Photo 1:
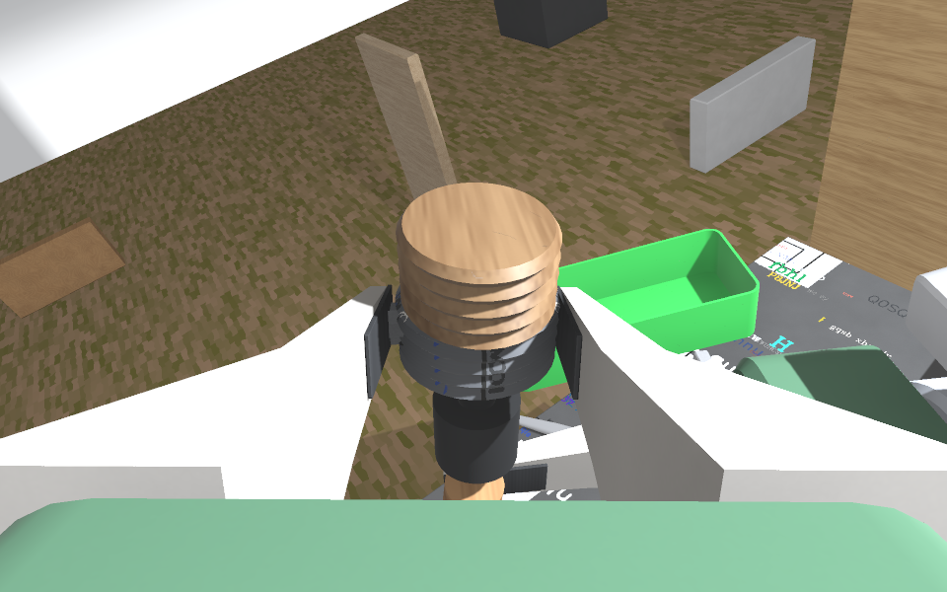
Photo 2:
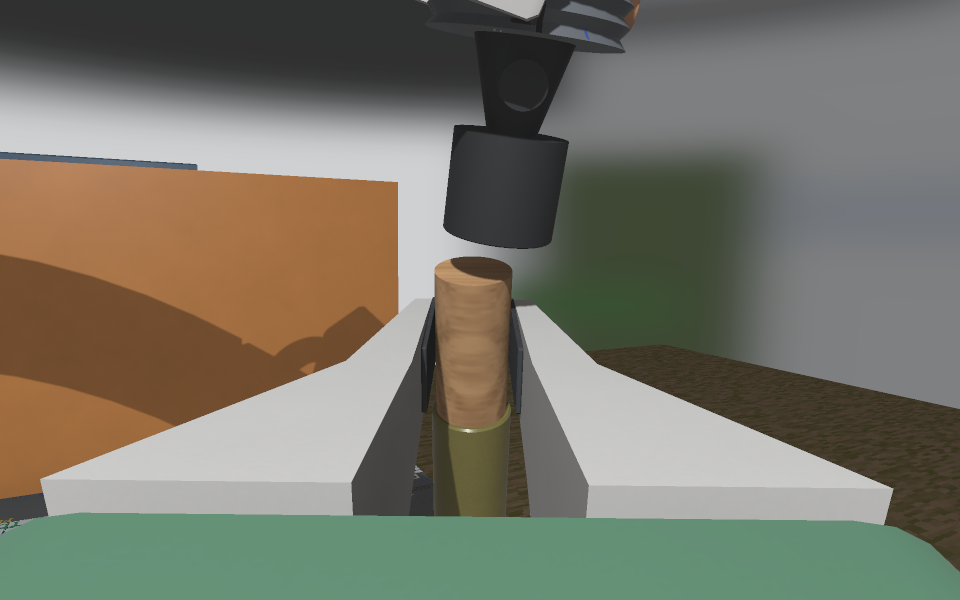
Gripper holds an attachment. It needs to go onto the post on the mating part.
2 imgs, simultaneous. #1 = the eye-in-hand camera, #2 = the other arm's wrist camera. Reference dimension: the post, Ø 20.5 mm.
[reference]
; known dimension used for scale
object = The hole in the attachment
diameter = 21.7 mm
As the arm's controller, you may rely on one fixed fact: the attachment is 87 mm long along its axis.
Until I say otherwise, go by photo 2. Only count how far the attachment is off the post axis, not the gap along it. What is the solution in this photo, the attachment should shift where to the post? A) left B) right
A
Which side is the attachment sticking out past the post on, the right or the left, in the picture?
right
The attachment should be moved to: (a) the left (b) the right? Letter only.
a
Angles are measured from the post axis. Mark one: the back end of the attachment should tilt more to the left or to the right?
left
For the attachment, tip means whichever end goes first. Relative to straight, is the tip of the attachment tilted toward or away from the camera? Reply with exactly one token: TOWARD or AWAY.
TOWARD
